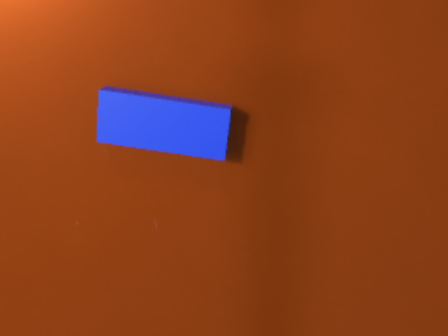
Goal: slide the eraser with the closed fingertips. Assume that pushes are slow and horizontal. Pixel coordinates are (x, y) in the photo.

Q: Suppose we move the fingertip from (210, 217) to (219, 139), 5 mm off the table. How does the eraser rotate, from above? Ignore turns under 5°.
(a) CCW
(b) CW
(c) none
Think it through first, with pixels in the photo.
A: In the photo, it goes mostly up.
The center of mass is at (165, 123).
The push's line passes right of the center of mass.
Pushing up, right of the center of mass, turns it counterclockwise.
Answer: a
